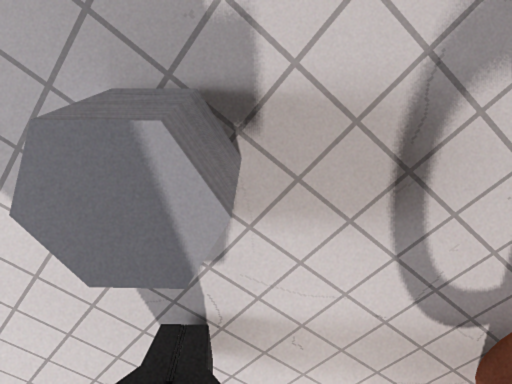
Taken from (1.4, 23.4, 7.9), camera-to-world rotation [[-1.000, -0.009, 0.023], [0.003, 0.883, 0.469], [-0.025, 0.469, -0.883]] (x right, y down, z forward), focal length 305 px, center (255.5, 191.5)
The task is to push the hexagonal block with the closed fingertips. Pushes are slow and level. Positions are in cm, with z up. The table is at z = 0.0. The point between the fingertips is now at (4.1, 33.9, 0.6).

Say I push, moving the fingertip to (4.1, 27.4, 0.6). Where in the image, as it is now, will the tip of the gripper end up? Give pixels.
(163, 191)

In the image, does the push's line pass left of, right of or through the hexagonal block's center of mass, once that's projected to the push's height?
Through it

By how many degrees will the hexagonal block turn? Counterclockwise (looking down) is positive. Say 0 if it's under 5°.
0

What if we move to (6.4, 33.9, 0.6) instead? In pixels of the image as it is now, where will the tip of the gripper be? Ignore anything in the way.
(127, 342)
